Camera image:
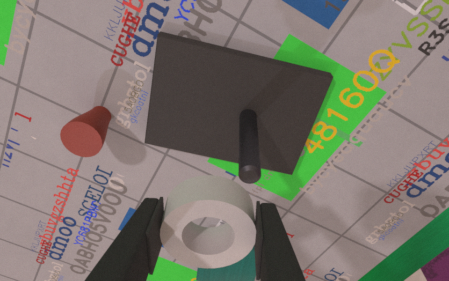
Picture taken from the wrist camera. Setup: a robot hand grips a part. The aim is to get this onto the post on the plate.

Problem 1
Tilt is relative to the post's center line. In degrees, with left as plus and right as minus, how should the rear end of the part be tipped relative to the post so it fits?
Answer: +3°
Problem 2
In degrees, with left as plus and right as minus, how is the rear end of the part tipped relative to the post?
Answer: -3°
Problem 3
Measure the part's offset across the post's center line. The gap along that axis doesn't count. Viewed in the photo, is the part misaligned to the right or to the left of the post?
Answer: Left
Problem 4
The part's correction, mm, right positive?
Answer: 15.9 mm
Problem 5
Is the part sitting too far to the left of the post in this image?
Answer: Yes
